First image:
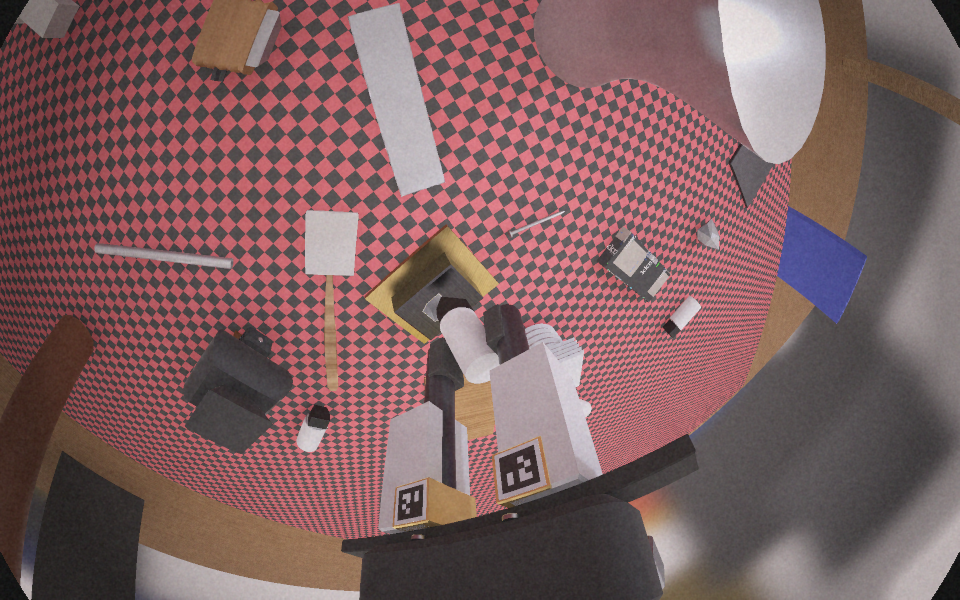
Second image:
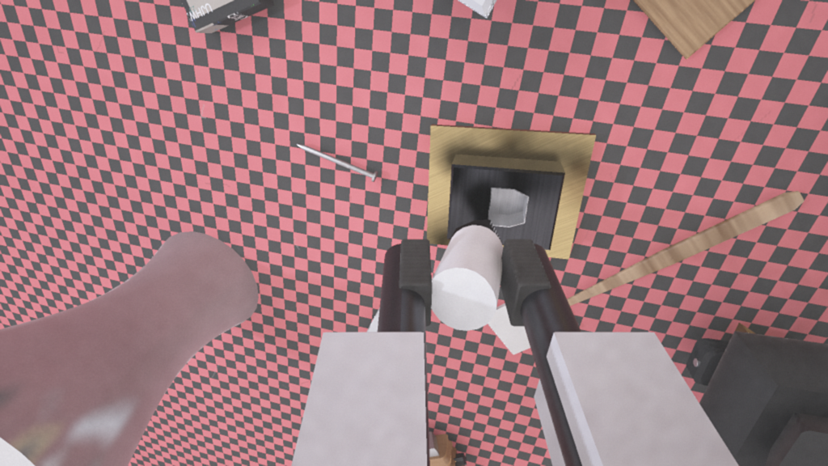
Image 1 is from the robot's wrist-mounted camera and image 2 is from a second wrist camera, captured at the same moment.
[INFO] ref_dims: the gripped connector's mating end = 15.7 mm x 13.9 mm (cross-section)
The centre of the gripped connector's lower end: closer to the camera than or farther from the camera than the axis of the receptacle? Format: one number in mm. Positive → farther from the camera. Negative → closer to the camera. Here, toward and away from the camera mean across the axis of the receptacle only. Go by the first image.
-10.4

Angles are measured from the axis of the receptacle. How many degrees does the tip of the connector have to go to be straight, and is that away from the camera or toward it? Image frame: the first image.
2.8°, away from the camera

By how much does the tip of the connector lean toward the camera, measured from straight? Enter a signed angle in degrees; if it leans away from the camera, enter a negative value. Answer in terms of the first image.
2.8°

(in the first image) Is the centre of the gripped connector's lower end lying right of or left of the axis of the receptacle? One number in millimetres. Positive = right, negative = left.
6.4

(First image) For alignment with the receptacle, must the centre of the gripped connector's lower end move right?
no

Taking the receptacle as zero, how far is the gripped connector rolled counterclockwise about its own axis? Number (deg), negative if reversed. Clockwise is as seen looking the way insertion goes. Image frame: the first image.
31.8

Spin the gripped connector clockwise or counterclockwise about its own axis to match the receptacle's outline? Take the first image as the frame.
clockwise

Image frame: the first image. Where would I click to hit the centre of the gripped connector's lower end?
(449,307)

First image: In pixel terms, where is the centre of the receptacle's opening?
(438,308)

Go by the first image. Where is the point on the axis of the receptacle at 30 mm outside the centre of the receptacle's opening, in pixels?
(450,340)

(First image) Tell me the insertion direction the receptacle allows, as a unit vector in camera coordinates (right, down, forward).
[-0.32, -0.56, 0.77]

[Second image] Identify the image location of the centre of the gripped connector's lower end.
(480,238)

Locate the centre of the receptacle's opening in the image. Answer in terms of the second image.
(507,208)

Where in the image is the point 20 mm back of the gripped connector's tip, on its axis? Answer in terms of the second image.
(474,259)

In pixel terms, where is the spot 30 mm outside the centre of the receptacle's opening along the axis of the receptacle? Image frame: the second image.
(508,240)

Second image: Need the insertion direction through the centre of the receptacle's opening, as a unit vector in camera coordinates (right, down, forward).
[0.21, -0.43, 0.88]

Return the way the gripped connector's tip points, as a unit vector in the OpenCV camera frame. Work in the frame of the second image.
[0.26, -0.35, 0.90]

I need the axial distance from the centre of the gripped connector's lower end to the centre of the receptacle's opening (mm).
16.2

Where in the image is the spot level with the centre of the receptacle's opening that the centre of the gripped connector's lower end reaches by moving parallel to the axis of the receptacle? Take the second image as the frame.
(482,221)

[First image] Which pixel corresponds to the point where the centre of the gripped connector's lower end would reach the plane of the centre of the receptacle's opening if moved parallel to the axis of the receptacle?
(442,292)

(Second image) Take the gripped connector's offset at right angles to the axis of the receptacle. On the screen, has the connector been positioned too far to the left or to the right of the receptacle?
It has been positioned too far to the left.
